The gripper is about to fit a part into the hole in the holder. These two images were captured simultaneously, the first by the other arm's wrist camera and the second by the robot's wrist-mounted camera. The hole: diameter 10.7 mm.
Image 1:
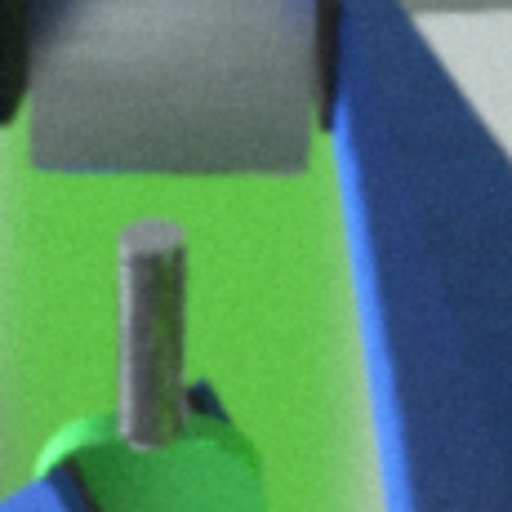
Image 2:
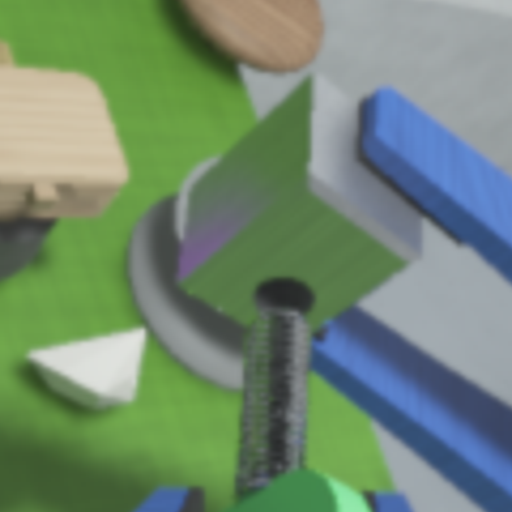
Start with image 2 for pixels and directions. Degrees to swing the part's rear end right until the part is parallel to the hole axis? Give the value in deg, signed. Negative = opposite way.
0
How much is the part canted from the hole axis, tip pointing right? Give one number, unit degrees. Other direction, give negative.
0
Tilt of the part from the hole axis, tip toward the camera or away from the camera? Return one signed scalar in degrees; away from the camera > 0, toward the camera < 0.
0
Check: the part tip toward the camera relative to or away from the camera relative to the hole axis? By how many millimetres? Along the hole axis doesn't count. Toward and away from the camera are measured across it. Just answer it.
toward, 11.8 mm
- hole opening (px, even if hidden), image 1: x=216, y=144
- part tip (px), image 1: x=152, y=234
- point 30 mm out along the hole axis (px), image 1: x=212, y=347
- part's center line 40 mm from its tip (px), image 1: x=150, y=478
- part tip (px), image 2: x=279, y=328
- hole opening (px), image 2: x=284, y=298
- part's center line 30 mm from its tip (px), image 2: x=269, y=494
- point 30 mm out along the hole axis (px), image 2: x=276, y=441
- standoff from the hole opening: 17.3 mm
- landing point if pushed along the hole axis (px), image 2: x=283, y=248
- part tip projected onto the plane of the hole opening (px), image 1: x=153, y=120
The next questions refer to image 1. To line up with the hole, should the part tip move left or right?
right
